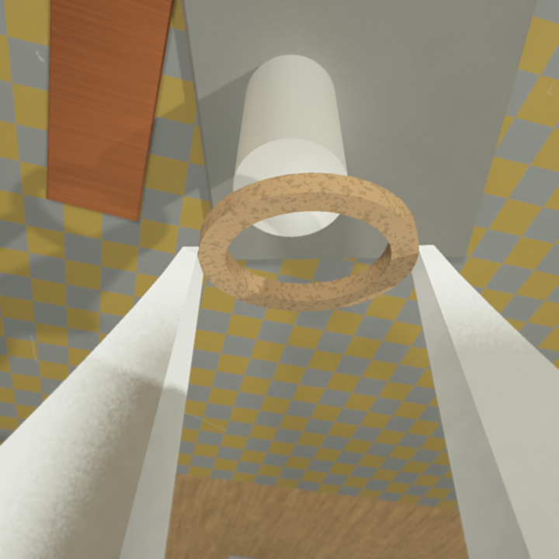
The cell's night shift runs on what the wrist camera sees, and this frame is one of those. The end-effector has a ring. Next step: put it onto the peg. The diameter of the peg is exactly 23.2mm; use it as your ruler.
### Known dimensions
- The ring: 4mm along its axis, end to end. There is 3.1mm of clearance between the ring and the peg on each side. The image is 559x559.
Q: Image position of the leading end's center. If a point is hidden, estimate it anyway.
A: [307, 243]
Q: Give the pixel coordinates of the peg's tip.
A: [290, 191]
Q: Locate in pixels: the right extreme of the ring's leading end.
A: [414, 240]
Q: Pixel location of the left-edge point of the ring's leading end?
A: [201, 246]
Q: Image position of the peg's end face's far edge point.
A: [292, 236]
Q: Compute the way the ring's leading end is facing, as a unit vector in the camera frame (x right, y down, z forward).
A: [0.00, -0.86, 0.50]
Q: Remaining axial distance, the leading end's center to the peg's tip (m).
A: 0.0149 m
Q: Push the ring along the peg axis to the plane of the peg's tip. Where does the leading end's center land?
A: [305, 197]
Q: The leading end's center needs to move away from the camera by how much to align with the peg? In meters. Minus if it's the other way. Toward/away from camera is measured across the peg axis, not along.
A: -0.0015
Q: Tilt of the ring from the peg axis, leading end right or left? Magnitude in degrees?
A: 0°
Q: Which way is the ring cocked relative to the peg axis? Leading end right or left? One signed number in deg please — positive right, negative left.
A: 0
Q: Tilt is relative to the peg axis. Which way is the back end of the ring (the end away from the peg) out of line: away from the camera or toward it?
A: Away from the camera
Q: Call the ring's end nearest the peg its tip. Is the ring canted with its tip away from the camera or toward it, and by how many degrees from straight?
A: Tip toward the camera, 17°
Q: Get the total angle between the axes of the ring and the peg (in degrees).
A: 17
